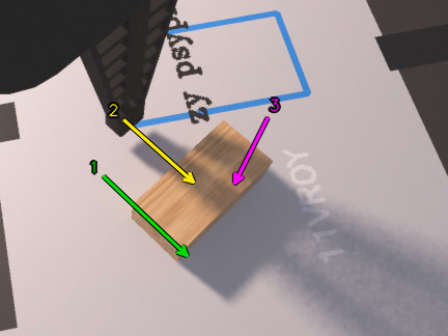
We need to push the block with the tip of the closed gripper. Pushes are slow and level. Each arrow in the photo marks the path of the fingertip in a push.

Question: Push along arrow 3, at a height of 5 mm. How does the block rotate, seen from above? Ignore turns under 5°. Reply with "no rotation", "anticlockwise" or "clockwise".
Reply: clockwise
